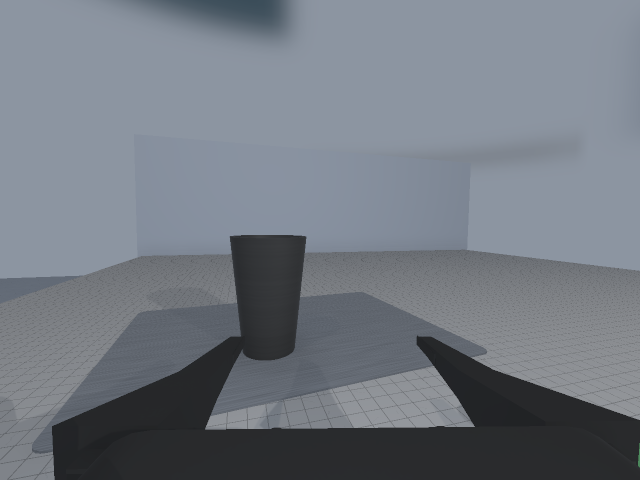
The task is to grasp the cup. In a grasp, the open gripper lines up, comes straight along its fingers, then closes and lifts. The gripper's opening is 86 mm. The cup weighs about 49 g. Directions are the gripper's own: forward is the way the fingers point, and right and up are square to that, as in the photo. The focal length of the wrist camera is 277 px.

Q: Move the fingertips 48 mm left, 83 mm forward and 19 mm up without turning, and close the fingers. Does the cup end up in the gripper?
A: Yes

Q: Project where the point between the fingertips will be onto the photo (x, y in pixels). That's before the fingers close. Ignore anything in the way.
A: (264, 272)
